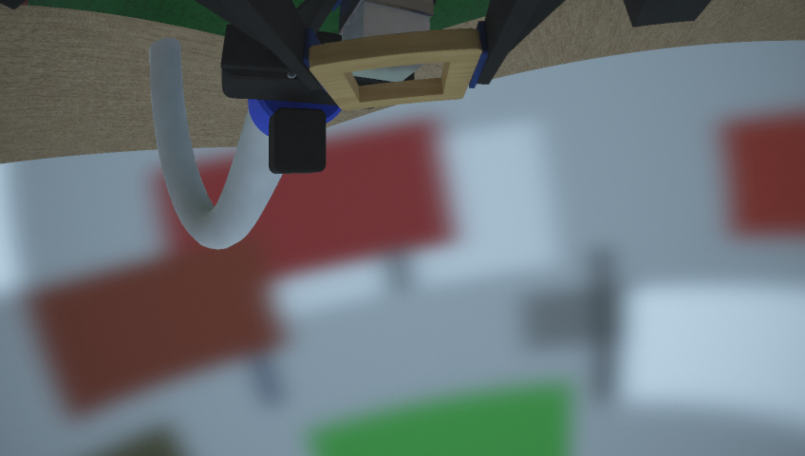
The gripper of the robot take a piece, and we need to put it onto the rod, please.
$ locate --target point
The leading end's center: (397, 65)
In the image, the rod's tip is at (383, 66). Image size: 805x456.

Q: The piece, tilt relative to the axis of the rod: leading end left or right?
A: left

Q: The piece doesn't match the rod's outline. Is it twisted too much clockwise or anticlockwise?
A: anticlockwise

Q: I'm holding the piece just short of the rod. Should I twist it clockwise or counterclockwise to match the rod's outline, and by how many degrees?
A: Clockwise, 29 degrees.

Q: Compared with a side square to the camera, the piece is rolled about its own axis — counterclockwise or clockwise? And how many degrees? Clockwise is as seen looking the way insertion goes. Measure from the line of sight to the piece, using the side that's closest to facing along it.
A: 1° counterclockwise
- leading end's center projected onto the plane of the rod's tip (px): (397, 49)
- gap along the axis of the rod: 5.7 mm

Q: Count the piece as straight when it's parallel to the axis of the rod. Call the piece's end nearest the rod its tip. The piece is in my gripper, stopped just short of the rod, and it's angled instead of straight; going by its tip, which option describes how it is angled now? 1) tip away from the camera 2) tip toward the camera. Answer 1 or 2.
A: 2

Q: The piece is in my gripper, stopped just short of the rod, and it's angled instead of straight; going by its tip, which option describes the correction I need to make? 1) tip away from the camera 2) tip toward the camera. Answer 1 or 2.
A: 1

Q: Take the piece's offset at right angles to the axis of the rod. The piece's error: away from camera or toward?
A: Toward the camera.
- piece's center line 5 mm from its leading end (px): (398, 81)
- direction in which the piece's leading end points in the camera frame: [-0.10, -0.99, -0.04]
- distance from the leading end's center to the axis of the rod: 13.1 mm
